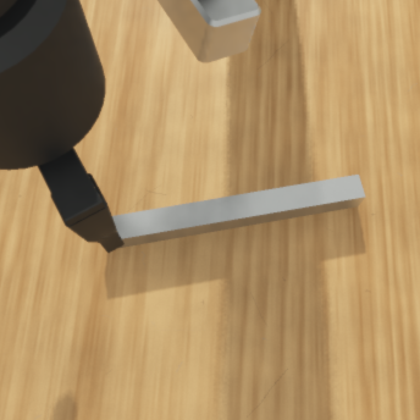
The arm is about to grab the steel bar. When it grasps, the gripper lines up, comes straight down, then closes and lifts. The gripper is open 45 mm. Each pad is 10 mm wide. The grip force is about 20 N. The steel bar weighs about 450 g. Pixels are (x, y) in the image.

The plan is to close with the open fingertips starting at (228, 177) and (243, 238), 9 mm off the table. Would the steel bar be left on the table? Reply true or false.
false
